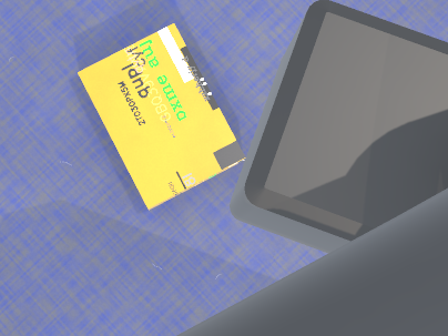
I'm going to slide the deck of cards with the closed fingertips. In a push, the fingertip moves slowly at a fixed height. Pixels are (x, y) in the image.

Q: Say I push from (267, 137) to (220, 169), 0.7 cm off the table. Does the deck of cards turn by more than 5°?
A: Yes.
